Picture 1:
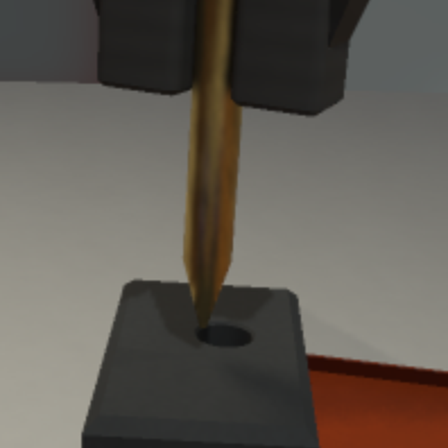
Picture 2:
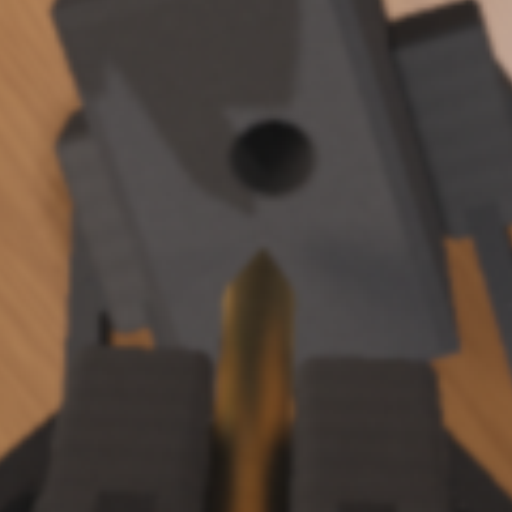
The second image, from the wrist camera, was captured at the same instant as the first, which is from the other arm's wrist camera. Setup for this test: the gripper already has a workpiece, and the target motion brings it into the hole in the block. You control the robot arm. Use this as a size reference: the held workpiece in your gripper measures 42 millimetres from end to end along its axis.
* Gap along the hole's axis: 2.9 mm
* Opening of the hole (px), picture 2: (273,159)
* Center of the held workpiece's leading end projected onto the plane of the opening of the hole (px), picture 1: (201,354)
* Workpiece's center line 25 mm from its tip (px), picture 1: (219,60)
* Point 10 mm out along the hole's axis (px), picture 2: (270,225)
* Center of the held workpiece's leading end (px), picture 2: (263,251)
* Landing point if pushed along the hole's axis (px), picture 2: (264,232)
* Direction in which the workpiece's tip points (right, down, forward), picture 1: [-0.08, 0.94, 0.33]

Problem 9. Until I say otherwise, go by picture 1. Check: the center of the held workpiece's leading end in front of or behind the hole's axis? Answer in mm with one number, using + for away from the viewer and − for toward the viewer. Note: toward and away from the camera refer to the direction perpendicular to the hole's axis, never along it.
-5.0

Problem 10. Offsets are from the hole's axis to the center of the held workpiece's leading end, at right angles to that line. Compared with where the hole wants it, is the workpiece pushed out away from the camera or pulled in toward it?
Pulled in
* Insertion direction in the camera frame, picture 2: [-0.03, -0.24, 0.97]
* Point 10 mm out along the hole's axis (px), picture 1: (231,239)
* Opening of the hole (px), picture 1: (224,333)
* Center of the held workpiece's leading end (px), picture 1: (202,326)
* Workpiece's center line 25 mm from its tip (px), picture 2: (249,464)
